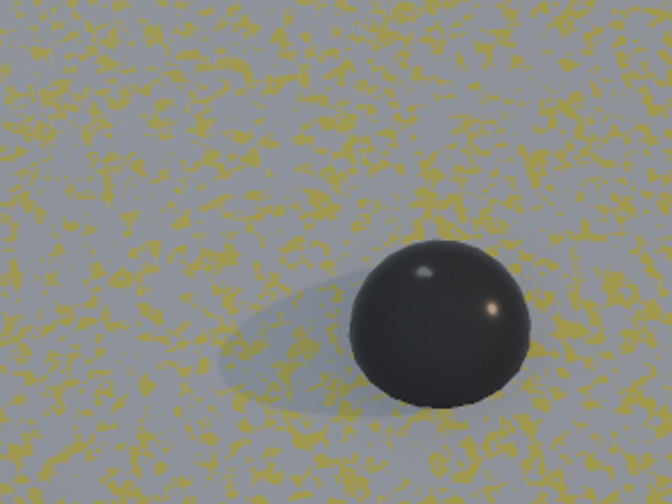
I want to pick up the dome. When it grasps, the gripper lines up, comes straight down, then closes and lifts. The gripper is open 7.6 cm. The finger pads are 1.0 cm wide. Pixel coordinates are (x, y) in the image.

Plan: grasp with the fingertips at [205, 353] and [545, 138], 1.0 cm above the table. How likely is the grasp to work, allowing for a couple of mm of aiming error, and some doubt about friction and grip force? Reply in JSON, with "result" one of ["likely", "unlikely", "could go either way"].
{"result": "unlikely"}
